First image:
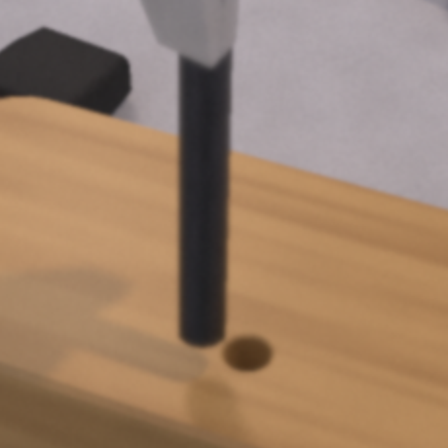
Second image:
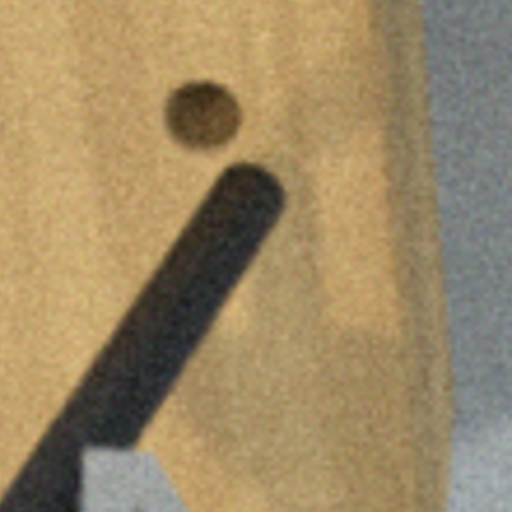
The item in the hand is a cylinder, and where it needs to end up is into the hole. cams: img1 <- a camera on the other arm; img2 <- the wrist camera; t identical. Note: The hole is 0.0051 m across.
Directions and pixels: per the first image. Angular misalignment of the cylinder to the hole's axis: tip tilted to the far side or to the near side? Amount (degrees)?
16.3° to the near side
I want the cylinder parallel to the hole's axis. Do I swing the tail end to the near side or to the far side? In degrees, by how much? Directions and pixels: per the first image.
16.3° to the near side
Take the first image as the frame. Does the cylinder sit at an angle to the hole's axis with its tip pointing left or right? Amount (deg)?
2.0° left
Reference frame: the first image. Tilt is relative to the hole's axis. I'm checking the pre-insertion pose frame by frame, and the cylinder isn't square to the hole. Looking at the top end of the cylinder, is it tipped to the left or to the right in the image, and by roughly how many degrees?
To the right, about 2.0°
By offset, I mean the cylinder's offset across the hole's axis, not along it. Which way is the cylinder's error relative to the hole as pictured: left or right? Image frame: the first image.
Left
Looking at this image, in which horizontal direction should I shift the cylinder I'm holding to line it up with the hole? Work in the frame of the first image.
To the right.
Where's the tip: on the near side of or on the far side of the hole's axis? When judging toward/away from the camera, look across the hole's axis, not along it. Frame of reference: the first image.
Near side
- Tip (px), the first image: (201, 339)
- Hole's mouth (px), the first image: (247, 352)
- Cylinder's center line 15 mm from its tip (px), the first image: (203, 198)
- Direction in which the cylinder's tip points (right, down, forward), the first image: [-0.05, 0.87, 0.50]
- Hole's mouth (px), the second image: (203, 117)
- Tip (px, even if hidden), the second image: (254, 188)
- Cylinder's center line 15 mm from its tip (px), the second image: (163, 327)
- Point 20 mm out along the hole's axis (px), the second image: (159, 276)
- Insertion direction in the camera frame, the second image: [0.18, -0.44, 0.88]
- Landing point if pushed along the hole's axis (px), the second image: (260, 162)
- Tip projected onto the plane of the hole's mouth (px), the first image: (202, 364)
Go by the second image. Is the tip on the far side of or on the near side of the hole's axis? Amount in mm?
2.2 mm to the far side
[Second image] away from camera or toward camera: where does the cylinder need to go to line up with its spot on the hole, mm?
toward camera, 2.2 mm
